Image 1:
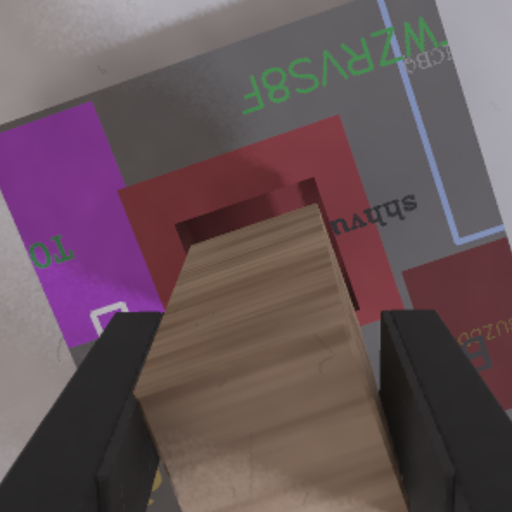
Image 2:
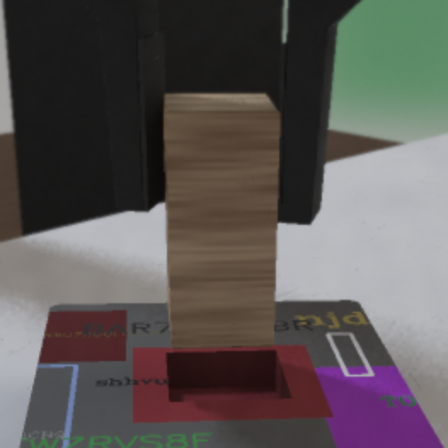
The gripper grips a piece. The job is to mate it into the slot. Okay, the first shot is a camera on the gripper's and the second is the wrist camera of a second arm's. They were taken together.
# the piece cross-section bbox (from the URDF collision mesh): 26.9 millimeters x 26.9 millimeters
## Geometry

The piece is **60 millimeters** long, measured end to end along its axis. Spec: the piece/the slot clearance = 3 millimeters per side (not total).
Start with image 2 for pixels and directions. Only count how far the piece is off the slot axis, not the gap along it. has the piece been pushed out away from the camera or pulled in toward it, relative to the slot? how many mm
pulled in toward the camera, 1.1 mm
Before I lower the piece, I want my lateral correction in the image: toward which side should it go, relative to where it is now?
The right.
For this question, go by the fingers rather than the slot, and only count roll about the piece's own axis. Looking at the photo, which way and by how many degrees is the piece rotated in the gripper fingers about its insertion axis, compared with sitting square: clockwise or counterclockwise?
counterclockwise, 19°
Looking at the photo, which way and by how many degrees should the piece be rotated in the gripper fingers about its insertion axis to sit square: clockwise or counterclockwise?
clockwise, 19°
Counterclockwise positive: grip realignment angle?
-19°
